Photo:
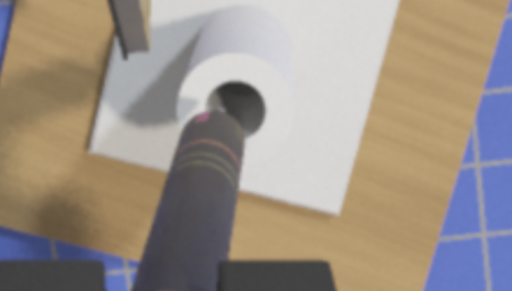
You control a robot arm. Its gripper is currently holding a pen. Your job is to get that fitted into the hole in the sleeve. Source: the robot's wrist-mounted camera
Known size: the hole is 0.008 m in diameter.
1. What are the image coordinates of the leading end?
(219, 110)
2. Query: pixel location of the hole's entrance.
(235, 110)
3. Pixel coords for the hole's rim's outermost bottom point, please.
(234, 140)
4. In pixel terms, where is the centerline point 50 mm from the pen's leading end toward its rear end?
(188, 245)
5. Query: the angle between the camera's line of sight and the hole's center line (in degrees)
12°
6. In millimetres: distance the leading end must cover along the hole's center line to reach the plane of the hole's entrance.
Hard to tell when looking along the axis: probably 0 to 19 mm. A look from the side would settle it.
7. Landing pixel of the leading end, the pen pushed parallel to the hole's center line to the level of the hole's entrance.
(222, 95)
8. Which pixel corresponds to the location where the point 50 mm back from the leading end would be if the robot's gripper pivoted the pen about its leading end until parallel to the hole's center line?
(195, 229)
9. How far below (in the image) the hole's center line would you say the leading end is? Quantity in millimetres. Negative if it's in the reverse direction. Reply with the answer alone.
-2.0
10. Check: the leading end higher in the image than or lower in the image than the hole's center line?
Higher
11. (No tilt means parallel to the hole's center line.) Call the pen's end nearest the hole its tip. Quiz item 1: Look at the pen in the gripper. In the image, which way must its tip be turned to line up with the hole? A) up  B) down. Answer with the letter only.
B
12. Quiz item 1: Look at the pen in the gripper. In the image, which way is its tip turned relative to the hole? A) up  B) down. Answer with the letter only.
A
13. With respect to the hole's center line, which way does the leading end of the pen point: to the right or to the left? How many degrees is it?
Right, 1°
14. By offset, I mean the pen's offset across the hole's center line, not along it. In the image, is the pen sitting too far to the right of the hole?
No
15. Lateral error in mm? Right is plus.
-1.6 mm
